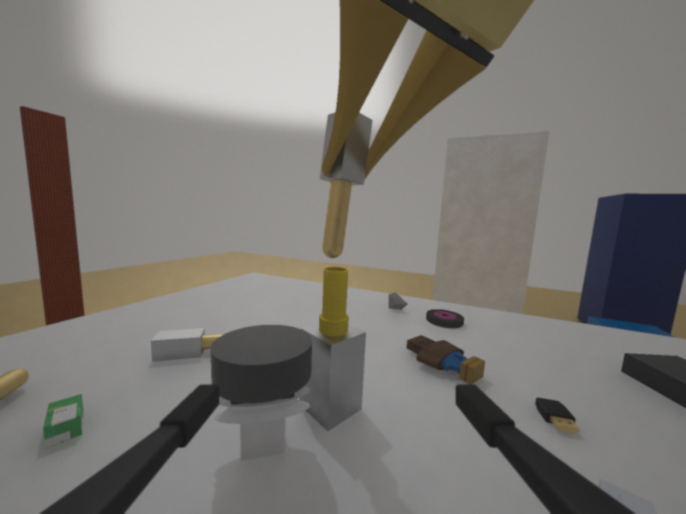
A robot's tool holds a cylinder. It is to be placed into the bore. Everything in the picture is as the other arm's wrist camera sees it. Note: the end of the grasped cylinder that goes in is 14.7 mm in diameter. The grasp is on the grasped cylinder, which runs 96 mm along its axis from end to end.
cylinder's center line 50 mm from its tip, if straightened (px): (334, 185)
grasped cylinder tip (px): (331, 258)
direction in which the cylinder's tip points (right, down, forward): [-0.13, 0.99, 0.10]
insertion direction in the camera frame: [-0.04, 0.99, 0.15]
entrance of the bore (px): (336, 269)
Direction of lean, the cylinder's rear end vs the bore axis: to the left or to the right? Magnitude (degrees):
right, 5 degrees
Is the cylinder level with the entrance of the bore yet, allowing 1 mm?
no
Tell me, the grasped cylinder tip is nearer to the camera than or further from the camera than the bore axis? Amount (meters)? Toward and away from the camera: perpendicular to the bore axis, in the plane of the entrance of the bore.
Unclear from this view: somewhere between 0.0070 m nearer and 0.0080 m further. I'd look again from closer, or from another side.
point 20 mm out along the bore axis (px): (337, 241)
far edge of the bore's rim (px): (336, 267)
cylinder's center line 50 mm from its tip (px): (341, 186)
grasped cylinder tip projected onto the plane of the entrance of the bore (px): (331, 269)
